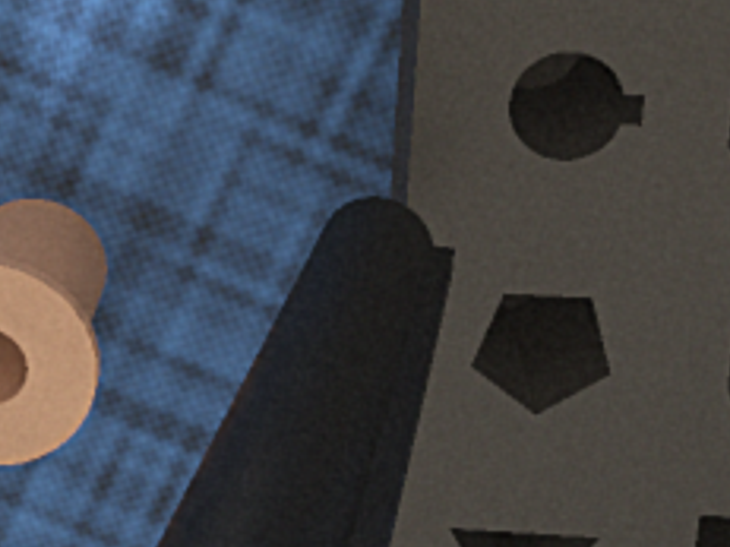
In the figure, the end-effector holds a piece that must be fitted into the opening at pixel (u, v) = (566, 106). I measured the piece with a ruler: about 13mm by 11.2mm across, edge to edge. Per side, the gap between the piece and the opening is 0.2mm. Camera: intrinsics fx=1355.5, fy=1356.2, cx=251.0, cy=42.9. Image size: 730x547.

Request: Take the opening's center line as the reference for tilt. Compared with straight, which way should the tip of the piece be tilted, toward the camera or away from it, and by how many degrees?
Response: Toward the camera, 6°
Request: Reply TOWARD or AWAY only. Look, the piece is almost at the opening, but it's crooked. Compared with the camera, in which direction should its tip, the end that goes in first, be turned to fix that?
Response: TOWARD
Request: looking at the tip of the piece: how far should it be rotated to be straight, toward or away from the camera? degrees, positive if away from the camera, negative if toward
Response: -6°
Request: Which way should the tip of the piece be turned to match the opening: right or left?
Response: Left
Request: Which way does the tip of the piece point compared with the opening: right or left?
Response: Right
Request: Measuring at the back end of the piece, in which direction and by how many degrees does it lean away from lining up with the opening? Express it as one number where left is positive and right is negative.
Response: +8°
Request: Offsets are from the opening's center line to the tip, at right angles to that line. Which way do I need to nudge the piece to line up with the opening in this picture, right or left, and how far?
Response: Right, 21.6 mm
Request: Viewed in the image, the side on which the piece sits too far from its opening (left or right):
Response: Left
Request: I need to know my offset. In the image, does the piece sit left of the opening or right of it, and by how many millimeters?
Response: Left of it, 21.6 mm
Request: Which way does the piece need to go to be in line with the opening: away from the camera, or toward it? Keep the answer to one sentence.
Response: It needs to go toward the camera.
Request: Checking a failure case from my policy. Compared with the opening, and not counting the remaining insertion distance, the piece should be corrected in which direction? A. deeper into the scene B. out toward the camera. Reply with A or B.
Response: B
